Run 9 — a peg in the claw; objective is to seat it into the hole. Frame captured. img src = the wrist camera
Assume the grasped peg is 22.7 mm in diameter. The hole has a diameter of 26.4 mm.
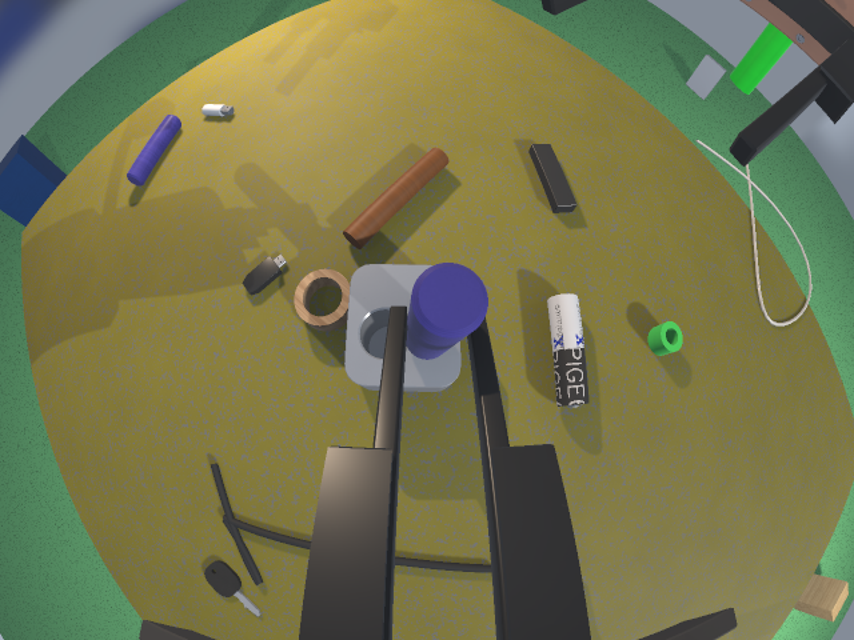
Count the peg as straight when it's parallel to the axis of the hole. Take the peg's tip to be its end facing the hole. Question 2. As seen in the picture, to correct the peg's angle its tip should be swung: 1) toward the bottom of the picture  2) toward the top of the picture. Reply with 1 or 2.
1
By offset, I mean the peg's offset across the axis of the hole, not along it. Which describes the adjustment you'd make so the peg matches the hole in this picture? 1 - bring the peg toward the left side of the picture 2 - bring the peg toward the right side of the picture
1
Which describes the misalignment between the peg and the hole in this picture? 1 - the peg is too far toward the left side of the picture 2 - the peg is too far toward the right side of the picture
2
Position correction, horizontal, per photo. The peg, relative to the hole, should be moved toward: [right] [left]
Left
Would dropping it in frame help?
No
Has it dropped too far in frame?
Yes
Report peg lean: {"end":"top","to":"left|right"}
{"end":"top","to":"right"}
